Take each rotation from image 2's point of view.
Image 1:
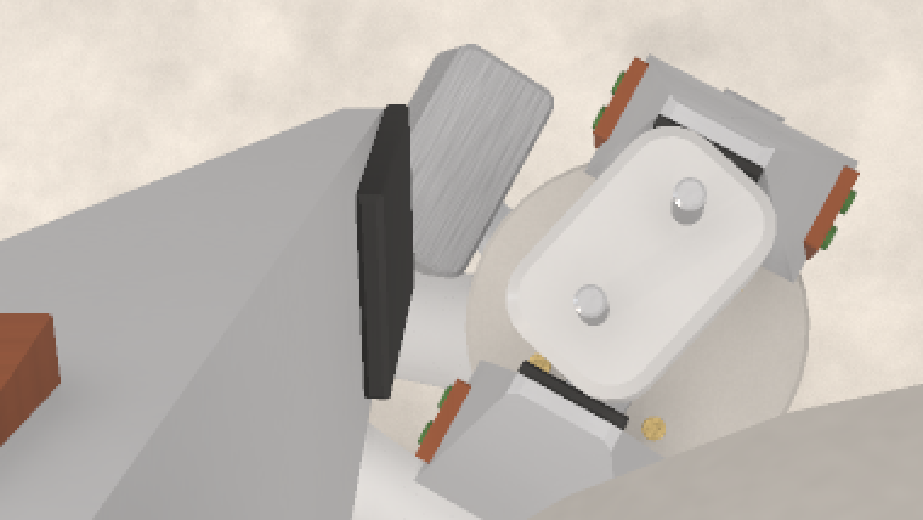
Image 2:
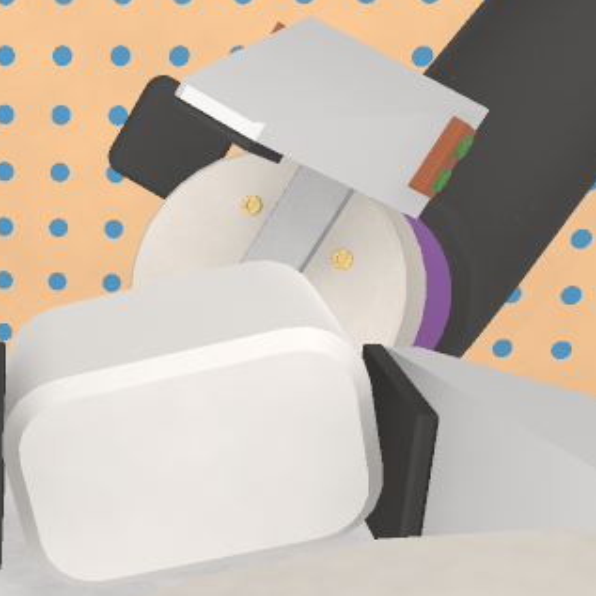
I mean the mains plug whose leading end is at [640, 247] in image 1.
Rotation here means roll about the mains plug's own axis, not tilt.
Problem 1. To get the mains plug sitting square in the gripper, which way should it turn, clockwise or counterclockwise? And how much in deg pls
clockwise, 14.2°
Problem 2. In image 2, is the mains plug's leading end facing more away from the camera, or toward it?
away
